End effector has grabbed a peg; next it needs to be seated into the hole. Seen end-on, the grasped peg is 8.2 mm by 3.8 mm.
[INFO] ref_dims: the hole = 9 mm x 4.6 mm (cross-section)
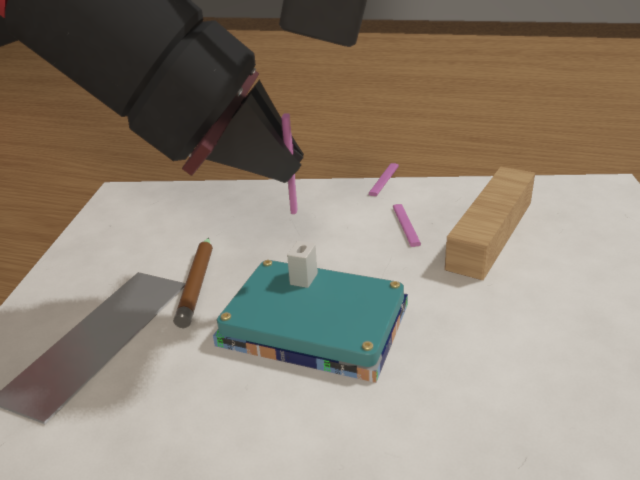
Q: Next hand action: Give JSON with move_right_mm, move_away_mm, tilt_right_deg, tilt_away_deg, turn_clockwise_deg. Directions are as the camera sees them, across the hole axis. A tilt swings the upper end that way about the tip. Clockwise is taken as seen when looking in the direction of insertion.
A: {"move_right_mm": 2.3, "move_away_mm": -2.0, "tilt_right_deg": 0, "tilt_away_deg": 0, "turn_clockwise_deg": 15}
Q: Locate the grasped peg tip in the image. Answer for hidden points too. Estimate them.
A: (294, 211)
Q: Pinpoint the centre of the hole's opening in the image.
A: (301, 248)
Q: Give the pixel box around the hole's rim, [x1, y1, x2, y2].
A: [296, 244, 306, 252]
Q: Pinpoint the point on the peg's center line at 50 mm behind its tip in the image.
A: (287, 131)
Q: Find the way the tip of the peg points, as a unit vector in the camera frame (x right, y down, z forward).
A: [0.06, 0.85, 0.53]
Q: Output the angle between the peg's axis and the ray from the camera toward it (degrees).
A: 61°
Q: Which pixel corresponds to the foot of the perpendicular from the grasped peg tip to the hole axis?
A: (298, 212)
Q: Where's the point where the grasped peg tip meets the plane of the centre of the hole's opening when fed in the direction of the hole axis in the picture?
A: (297, 247)
